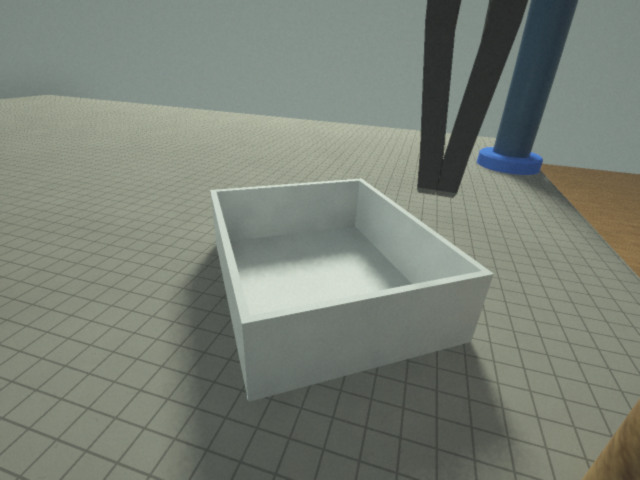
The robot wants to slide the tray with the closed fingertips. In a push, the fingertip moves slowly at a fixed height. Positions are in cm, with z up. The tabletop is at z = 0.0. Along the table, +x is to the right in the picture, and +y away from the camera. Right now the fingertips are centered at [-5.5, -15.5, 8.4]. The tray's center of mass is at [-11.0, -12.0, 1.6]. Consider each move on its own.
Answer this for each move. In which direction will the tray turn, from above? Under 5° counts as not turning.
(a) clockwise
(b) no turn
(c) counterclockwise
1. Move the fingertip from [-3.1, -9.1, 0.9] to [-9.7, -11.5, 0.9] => b
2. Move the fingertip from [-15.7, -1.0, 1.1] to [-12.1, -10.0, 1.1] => b
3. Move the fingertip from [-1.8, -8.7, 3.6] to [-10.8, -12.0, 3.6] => b
